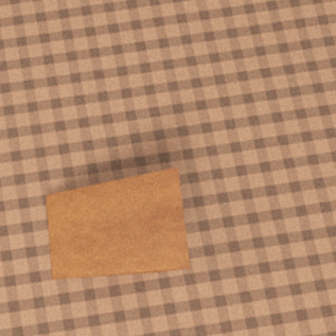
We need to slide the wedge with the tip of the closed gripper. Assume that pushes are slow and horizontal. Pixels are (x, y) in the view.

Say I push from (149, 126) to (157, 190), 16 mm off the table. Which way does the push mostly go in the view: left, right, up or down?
down

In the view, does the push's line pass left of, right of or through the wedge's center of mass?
Right of it

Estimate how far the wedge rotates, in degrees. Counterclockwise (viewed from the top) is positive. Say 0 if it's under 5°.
-35
